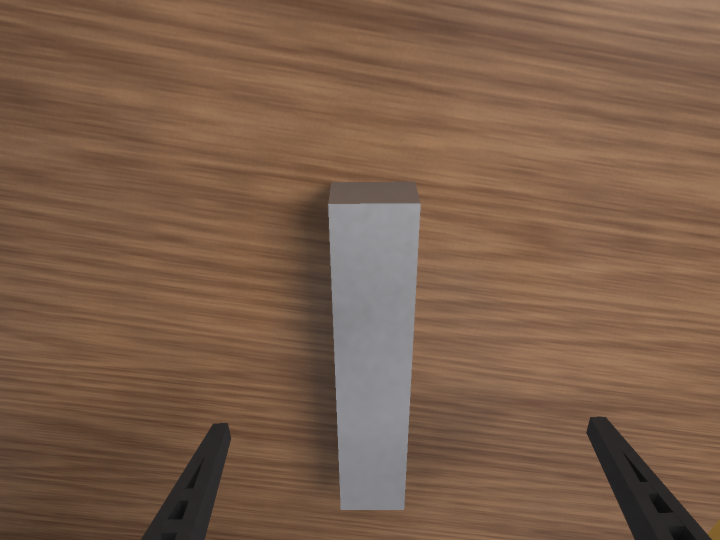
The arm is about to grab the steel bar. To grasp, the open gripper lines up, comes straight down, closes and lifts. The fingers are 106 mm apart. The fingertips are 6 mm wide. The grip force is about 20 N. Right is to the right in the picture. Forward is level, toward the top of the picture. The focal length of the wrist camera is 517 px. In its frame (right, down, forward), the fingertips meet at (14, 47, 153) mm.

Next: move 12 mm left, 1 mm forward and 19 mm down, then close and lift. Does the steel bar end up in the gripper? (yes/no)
yes

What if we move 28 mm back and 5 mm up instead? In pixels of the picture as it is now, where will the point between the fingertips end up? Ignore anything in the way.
(404, 504)
